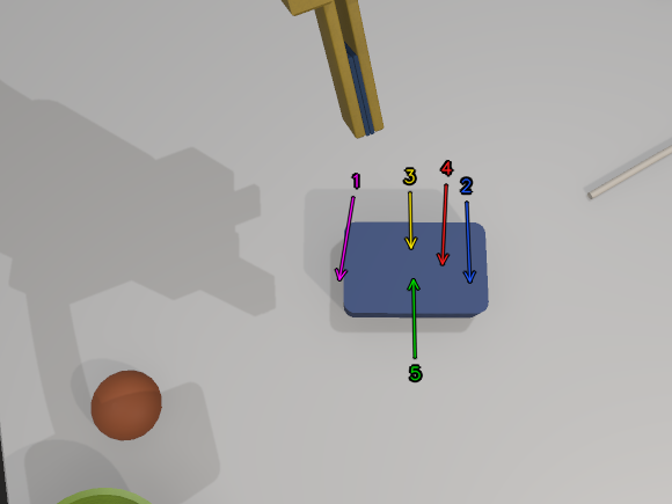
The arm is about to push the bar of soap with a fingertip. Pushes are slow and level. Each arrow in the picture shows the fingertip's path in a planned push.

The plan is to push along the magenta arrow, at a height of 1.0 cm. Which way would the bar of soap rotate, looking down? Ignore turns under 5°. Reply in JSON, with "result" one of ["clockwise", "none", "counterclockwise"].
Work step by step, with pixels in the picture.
The push goes from (353, 197) to (339, 279).
In the picture, it goes mostly down.
The center of mass is at (413, 270).
The push's line passes left of the center of mass.
Pushing down, left of the center of mass, turns it counterclockwise.
Answer: {"result": "counterclockwise"}
